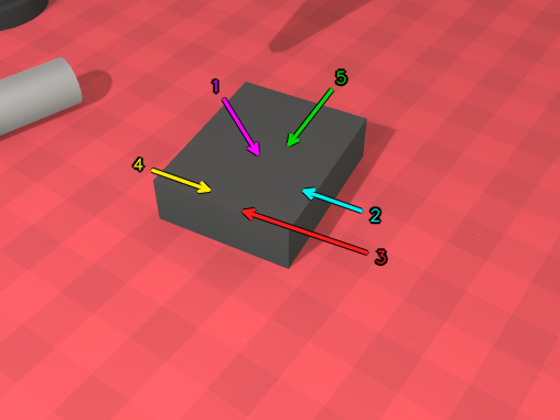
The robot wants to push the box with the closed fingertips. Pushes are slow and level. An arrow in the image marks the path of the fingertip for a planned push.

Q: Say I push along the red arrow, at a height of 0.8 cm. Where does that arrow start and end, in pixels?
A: From (366, 252) to (244, 211)

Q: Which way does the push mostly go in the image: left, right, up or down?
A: left

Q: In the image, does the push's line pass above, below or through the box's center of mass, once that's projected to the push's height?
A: Below it

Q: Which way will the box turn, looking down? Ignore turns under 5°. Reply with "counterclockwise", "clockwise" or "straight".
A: clockwise
